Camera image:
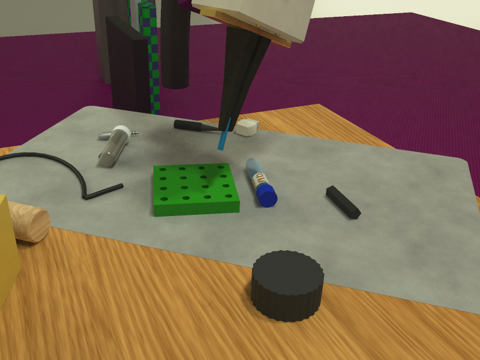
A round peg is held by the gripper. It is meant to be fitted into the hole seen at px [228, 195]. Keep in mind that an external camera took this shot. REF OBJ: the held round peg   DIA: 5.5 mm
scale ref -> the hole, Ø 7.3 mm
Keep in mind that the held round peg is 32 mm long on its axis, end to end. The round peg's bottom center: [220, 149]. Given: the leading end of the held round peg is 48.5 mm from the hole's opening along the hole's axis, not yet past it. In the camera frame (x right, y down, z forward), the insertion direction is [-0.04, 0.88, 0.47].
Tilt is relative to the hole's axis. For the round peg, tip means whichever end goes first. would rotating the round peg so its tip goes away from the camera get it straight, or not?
yes
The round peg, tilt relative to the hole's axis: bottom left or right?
Left
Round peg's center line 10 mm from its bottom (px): [222, 139]
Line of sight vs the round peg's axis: 82°
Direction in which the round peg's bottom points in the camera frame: [-0.25, 0.95, 0.19]
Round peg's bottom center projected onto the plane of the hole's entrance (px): [219, 193]
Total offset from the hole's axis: 9.8 mm
